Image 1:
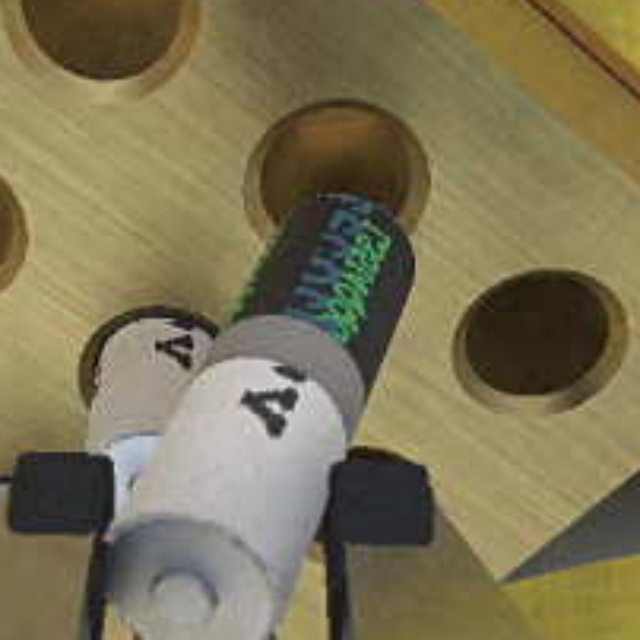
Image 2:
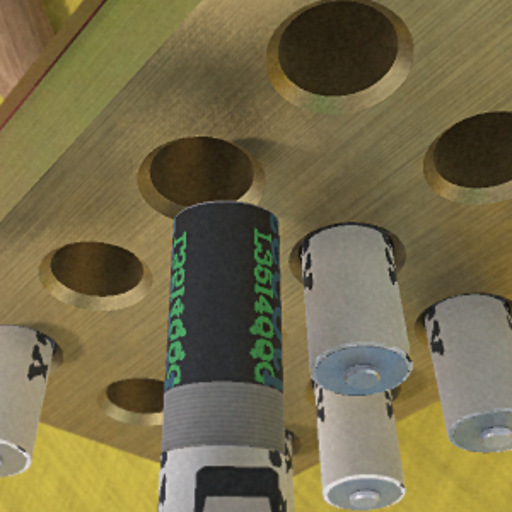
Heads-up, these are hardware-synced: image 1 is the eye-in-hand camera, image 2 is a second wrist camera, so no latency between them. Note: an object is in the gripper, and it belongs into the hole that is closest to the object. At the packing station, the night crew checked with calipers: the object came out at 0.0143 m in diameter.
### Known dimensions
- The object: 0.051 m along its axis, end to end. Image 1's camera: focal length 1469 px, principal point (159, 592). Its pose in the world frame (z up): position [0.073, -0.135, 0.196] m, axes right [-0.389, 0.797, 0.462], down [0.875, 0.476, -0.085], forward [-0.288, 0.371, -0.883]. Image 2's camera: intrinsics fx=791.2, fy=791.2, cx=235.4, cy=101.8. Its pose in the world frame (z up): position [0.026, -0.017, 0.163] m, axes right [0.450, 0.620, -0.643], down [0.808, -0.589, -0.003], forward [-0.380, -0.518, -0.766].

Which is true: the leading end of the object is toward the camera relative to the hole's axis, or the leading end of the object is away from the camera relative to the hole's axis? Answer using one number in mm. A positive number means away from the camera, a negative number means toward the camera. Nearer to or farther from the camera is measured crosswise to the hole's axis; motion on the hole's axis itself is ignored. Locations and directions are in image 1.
3.7
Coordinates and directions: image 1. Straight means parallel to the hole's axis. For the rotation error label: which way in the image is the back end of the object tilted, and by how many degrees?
Left, 15.3°
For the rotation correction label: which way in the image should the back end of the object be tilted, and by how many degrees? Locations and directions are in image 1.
Right, 15.3°
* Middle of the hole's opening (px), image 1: (335, 189)
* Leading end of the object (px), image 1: (342, 261)
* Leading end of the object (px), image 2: (226, 221)
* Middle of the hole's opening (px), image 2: (201, 182)
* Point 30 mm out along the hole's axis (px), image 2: (192, 374)
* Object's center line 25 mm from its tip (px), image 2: (223, 416)
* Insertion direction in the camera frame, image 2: [0.00, -0.66, 0.75]
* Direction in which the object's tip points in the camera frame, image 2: [0.01, -0.84, 0.55]
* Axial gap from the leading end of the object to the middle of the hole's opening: 7.7 mm
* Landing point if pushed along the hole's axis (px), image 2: (226, 180)
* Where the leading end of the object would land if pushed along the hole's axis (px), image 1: (339, 223)
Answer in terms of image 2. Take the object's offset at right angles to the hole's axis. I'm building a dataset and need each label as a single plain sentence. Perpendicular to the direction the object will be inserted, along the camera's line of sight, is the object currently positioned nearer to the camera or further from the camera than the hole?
It is positioned nearer to the camera.
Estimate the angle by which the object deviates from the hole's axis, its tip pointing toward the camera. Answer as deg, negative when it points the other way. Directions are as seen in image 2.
15.4
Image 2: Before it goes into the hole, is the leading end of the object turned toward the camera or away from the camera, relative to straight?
toward
